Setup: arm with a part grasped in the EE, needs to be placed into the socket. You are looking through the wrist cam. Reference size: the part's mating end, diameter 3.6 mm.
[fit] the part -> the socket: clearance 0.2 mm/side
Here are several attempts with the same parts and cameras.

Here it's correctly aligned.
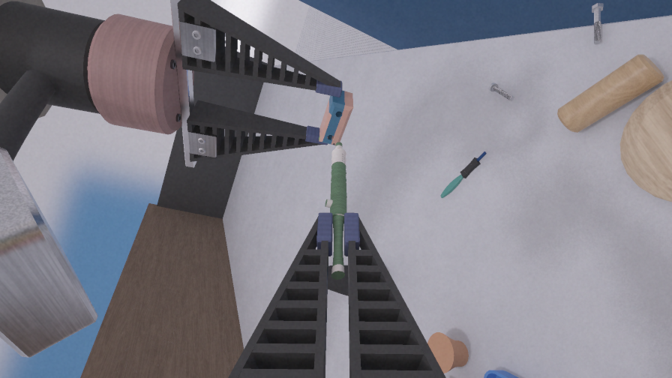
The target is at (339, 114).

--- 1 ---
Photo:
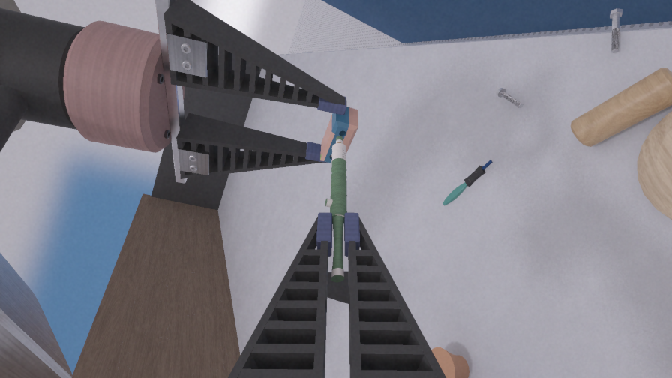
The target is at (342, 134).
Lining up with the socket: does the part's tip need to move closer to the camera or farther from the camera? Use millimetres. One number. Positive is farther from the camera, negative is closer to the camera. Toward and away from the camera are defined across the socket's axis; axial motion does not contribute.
+2.8

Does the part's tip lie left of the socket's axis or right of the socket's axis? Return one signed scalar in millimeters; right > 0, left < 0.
-1.8

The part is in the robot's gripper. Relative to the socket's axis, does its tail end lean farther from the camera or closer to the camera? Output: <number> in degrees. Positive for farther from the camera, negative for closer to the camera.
+3

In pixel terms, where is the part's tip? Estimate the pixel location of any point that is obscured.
(339, 138)

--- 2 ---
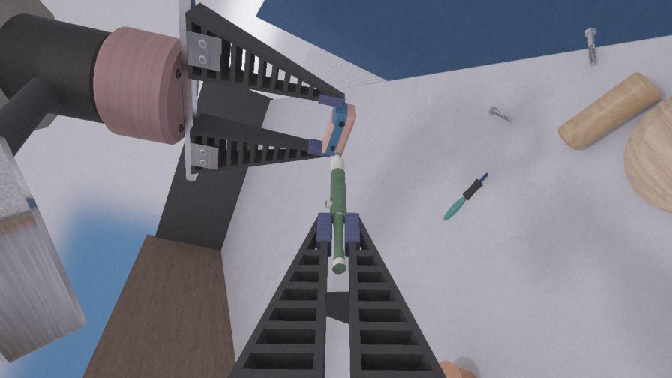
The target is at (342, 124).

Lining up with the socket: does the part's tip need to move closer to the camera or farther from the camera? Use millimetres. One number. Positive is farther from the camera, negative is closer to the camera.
-4.8

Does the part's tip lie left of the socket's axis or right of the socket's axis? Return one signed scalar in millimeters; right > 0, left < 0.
-2.5

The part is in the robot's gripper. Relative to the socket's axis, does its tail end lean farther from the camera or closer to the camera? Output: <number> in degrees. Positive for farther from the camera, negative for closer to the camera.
-2

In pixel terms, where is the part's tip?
(337, 155)

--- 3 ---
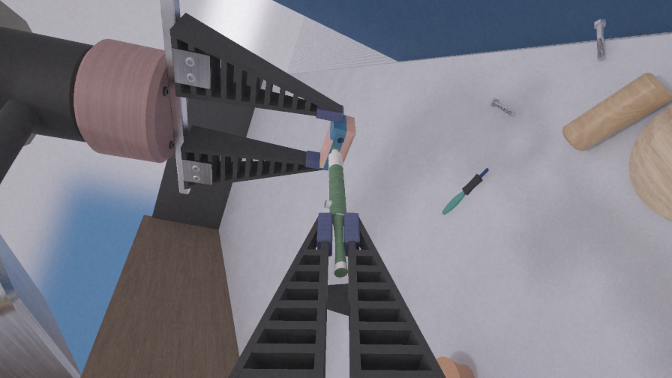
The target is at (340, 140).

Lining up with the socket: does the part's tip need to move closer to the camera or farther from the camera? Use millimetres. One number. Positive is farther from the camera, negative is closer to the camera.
+2.3

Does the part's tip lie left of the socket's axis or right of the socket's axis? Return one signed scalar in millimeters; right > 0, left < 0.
-3.3

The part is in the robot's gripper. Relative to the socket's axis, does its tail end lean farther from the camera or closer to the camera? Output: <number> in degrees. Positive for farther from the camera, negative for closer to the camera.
-2

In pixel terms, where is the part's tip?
(335, 149)

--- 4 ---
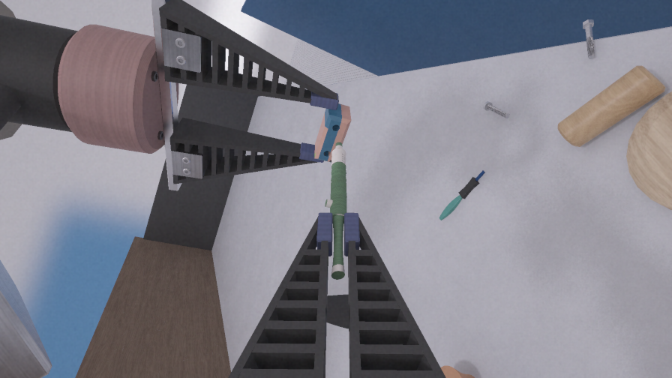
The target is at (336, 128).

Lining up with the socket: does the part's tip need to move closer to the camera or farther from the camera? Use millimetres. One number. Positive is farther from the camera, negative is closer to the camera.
-3.7

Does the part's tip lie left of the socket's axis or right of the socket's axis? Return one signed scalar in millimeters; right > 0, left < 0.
+1.0

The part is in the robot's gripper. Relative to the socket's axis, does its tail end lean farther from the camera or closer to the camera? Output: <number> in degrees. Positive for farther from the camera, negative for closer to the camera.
+5

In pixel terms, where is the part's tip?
(338, 144)

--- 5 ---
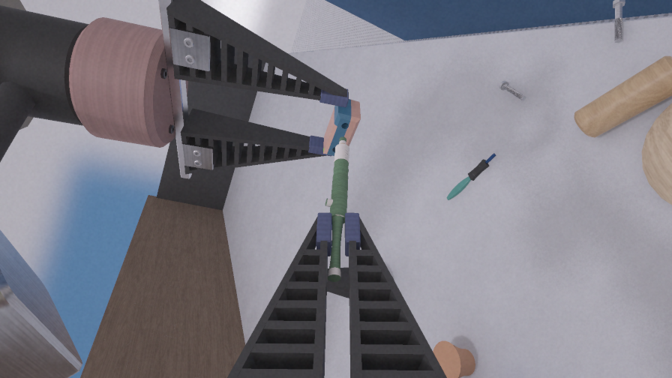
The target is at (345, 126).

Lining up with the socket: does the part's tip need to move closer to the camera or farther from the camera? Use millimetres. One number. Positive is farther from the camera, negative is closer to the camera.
+0.1

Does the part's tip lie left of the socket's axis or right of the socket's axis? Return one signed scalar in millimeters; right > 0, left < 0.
-1.3

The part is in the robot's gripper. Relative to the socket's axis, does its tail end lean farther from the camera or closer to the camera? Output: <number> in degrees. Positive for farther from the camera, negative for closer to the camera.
+2

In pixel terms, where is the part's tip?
(342, 139)

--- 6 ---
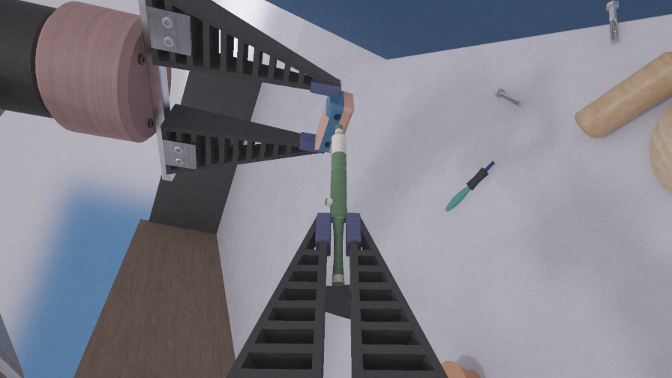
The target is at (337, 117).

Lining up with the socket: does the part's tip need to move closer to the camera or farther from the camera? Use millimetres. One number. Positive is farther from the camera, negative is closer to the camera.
-1.9

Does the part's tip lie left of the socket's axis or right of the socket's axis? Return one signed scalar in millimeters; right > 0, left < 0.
+0.5

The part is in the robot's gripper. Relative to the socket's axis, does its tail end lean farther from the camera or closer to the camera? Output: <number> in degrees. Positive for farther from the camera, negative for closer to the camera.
+17

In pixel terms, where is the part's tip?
(339, 126)

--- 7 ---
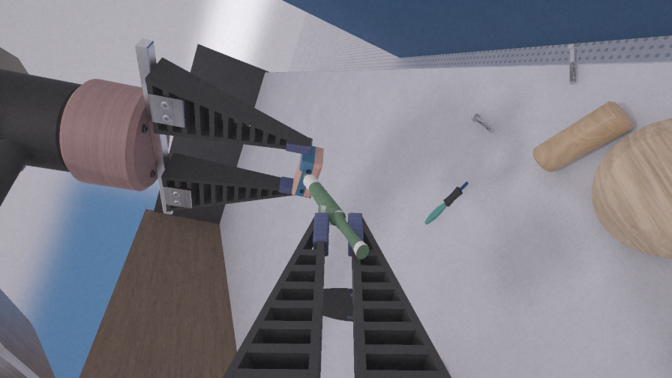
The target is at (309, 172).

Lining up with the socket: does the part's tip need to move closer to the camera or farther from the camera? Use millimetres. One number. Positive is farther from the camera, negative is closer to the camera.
+10.2

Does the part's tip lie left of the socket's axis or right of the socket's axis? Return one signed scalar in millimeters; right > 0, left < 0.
-1.4

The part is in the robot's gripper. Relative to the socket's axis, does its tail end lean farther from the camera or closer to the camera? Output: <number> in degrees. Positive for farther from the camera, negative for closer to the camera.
-24

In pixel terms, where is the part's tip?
(306, 176)
